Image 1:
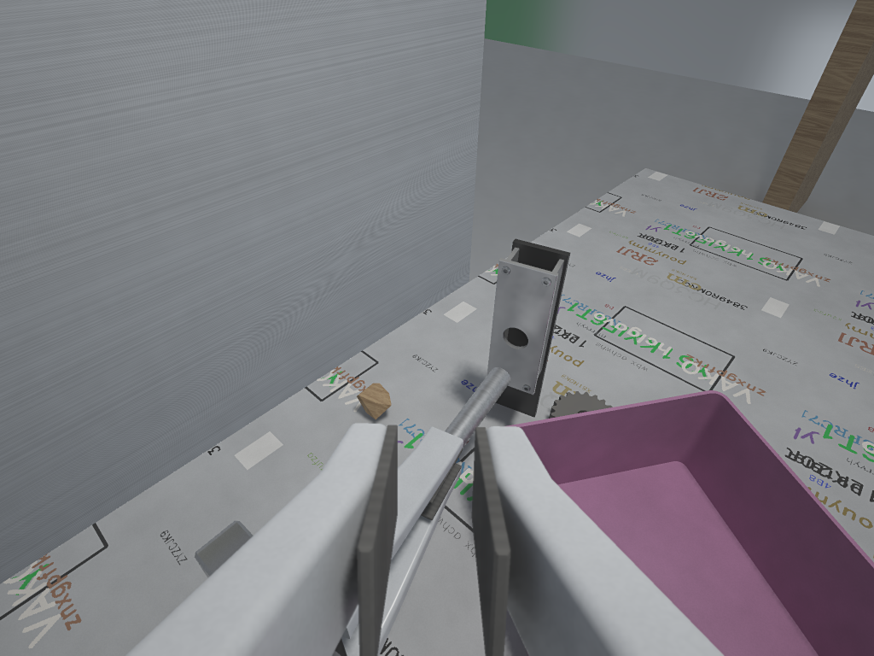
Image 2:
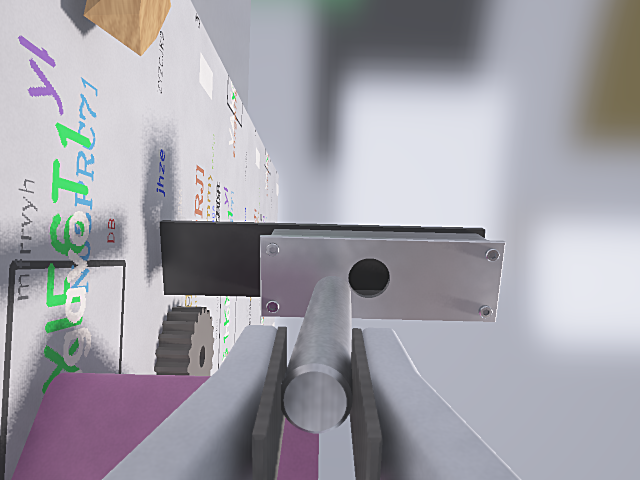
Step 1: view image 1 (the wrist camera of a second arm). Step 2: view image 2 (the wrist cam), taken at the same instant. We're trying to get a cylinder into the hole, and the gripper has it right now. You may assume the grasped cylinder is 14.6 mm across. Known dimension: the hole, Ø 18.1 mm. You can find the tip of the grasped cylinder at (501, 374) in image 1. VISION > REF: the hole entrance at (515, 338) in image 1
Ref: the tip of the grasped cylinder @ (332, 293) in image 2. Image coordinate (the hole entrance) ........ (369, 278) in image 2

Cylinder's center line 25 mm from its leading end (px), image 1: (483, 399)
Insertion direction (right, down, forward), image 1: [0.45, -0.57, 0.68]
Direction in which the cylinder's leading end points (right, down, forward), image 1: [0.55, -0.58, 0.60]
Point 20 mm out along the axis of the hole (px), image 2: (374, 294)
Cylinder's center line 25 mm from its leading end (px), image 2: (329, 312)
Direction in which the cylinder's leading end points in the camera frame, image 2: [0.07, -0.12, 0.99]
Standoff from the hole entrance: 20.5 mm
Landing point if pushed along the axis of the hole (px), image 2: (331, 276)
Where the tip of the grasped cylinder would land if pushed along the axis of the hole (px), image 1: (512, 355)

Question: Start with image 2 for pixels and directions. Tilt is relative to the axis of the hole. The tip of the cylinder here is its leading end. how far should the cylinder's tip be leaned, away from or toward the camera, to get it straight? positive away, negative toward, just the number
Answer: -7°

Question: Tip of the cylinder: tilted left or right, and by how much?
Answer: Right by 2°

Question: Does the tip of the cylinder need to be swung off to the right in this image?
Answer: No.

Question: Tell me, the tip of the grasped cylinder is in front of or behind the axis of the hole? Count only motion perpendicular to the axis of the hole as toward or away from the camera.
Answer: In front

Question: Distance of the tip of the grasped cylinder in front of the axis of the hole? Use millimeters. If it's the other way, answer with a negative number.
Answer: 3.6

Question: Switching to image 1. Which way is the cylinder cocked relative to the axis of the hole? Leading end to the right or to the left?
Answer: Right

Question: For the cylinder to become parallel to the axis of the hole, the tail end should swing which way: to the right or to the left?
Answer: Right
